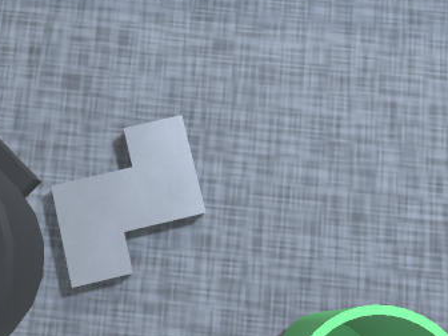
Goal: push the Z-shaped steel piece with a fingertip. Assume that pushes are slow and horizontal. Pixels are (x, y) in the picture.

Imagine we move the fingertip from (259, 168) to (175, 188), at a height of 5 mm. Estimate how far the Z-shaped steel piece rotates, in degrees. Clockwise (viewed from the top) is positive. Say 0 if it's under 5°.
0
